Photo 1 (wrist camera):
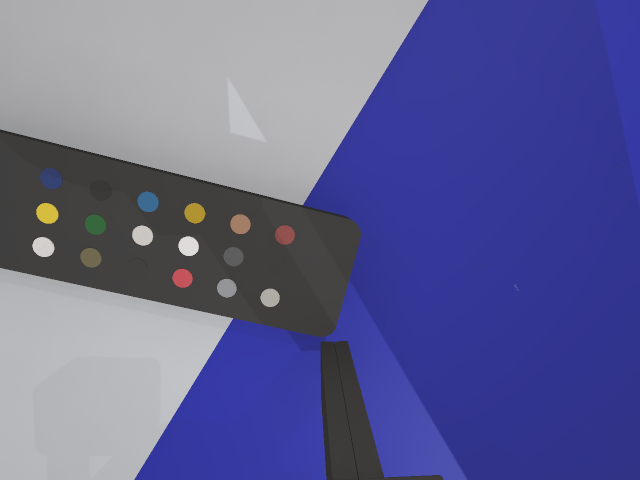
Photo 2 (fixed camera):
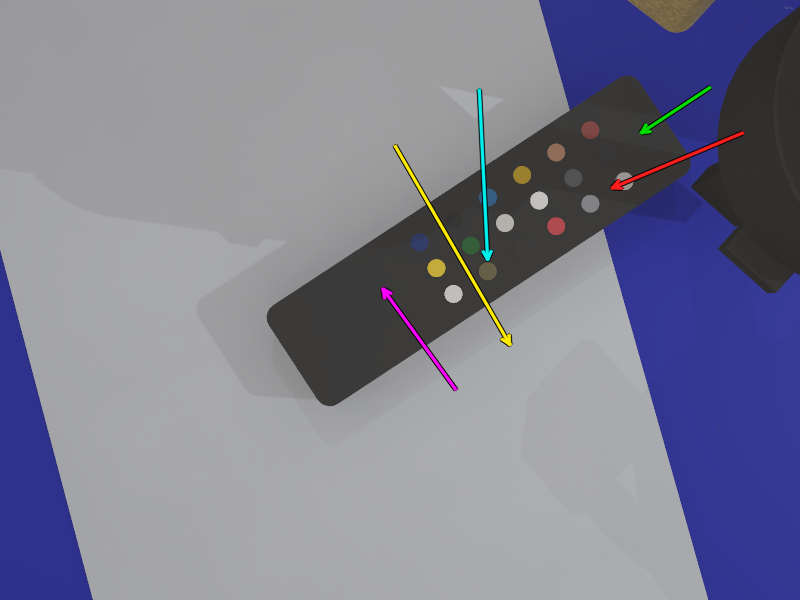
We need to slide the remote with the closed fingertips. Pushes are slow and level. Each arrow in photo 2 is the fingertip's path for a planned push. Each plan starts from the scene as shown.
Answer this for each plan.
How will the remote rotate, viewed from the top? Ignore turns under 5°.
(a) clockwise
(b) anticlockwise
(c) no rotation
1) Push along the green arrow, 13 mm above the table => c
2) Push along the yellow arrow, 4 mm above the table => b
